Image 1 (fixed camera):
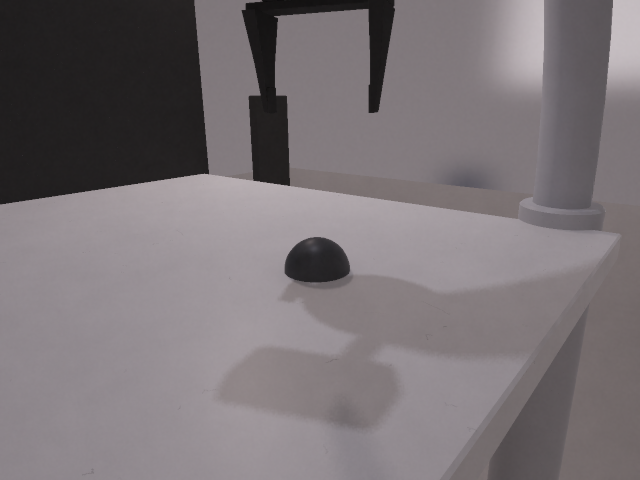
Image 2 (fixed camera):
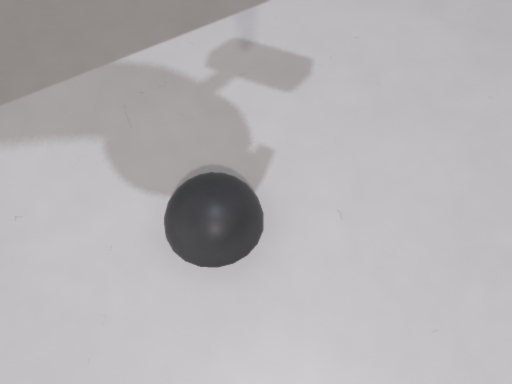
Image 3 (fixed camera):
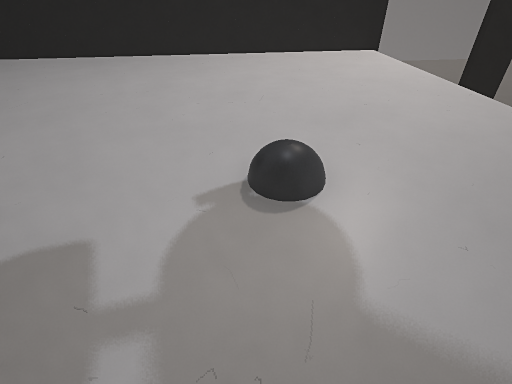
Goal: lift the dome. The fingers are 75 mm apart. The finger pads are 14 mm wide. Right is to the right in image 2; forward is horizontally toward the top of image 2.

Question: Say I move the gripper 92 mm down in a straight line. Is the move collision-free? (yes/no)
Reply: yes
